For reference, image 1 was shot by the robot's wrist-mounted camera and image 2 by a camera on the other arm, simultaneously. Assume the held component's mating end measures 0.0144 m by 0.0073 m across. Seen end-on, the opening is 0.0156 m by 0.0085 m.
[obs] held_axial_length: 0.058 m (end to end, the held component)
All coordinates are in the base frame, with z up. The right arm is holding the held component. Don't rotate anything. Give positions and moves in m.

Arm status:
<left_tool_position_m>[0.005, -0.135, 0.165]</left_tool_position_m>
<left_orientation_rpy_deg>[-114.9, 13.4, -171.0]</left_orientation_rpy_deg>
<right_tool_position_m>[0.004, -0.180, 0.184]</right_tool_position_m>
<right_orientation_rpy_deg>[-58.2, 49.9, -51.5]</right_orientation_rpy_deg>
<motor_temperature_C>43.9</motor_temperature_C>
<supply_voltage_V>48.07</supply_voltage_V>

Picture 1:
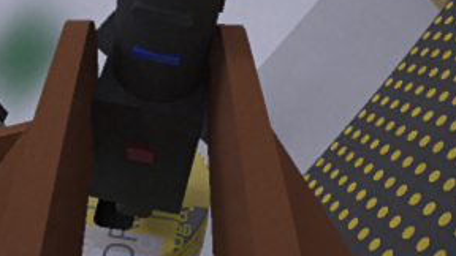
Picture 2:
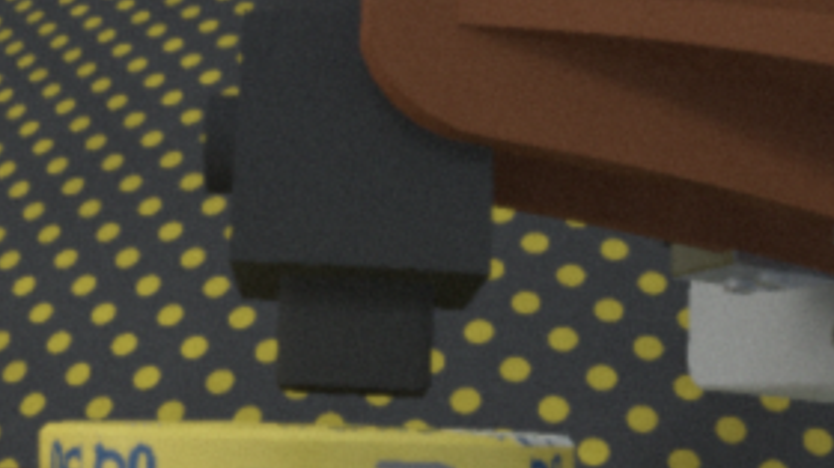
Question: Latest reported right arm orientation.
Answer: [-58.2, 49.9, -51.5]

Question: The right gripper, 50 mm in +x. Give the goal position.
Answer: [0.054, -0.180, 0.184]
